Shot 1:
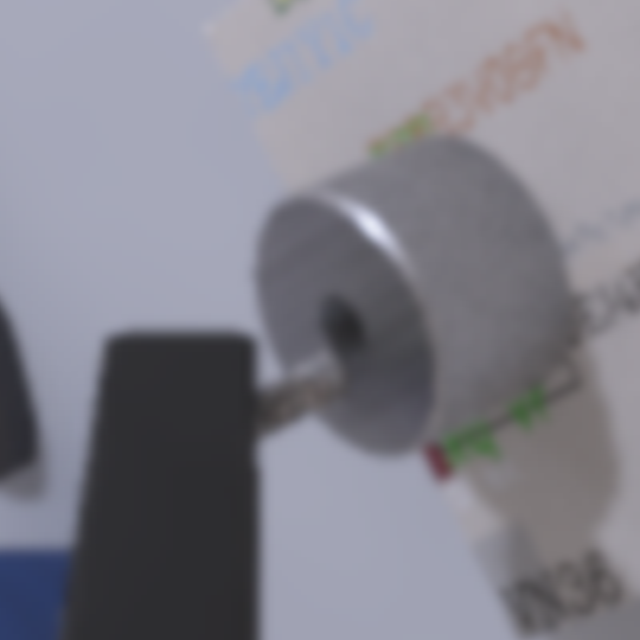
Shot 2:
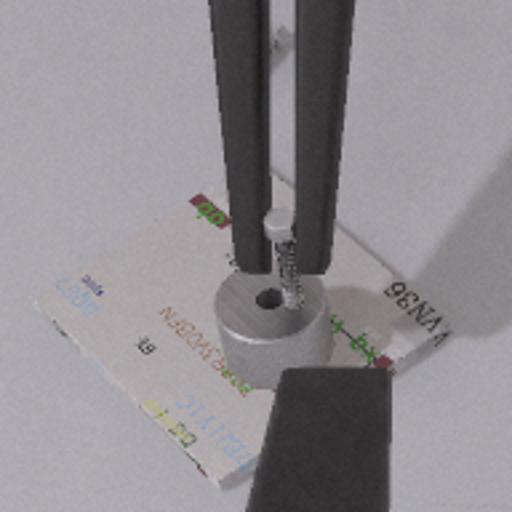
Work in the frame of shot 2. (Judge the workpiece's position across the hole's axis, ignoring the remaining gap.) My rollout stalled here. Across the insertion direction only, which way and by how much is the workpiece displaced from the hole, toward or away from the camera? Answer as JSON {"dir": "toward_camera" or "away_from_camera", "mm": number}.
{"dir": "toward_camera", "mm": 1.7}
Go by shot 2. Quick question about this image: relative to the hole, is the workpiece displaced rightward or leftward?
It's displaced rightward.
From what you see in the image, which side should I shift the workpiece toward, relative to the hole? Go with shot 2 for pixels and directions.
The left
